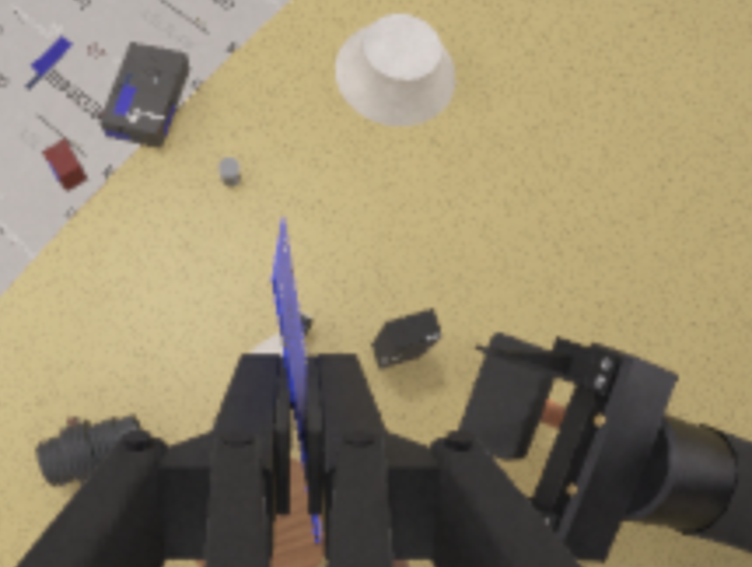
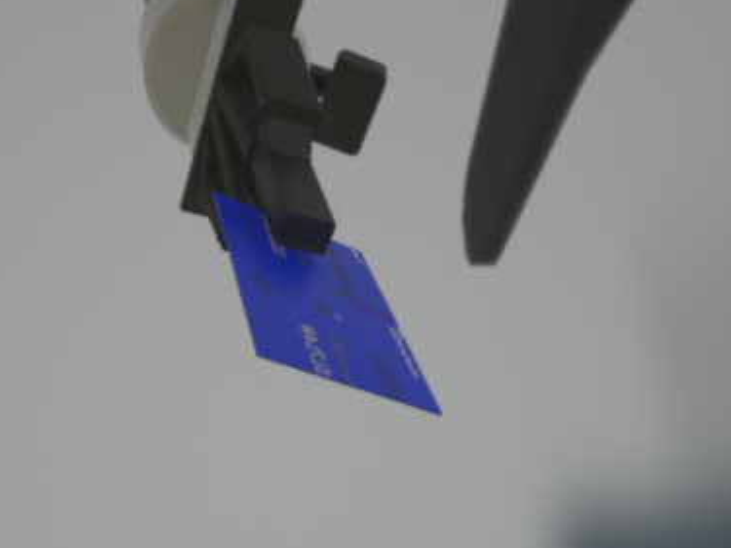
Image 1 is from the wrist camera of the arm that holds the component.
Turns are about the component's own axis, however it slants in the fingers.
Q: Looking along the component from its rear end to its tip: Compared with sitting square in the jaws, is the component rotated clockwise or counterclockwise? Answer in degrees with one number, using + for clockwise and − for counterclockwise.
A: -9
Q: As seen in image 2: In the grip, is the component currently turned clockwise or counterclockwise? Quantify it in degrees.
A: clockwise, 9°
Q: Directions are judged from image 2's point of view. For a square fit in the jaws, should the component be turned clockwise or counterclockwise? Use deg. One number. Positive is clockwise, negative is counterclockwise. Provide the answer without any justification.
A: -9
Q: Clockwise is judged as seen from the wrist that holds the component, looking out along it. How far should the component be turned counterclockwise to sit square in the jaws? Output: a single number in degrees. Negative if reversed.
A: -9
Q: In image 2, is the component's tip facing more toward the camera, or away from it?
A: toward
